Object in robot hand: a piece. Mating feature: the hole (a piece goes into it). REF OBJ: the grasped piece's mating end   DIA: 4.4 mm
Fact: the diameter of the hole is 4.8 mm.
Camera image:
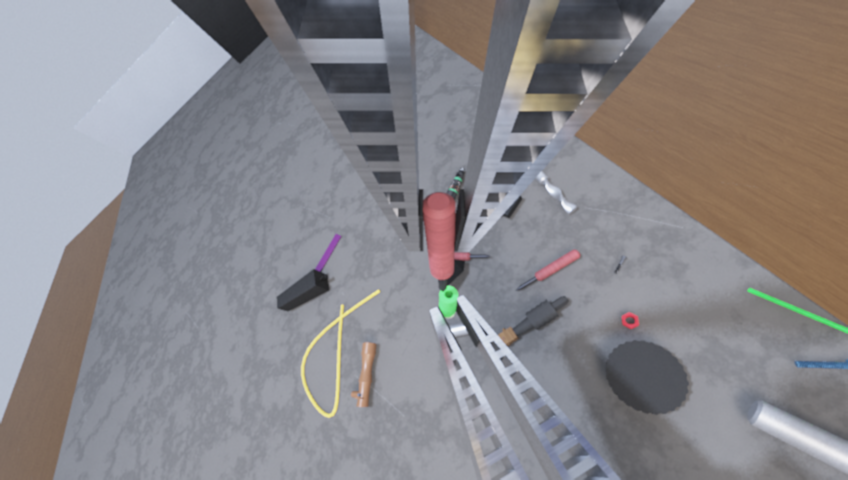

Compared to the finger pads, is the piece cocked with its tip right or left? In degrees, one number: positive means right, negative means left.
+4
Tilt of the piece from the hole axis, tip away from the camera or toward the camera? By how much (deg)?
6 degrees away
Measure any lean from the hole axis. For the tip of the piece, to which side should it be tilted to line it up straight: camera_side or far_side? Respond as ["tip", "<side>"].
["tip", "camera_side"]
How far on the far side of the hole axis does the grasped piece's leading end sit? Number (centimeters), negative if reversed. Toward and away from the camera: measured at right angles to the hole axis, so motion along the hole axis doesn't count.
+0.04
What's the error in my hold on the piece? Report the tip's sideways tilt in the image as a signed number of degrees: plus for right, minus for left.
2°
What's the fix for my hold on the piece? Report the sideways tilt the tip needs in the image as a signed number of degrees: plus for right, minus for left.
-2°
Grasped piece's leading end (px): (443, 291)
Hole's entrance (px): (448, 294)
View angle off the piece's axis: 21 degrees
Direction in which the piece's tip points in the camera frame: [0.07, 0.50, 0.86]
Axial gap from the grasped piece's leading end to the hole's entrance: 0.17 cm
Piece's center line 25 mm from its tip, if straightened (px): (444, 268)
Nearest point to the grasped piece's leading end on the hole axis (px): (448, 293)
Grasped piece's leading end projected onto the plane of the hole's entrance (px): (442, 293)
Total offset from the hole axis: 0.32 cm
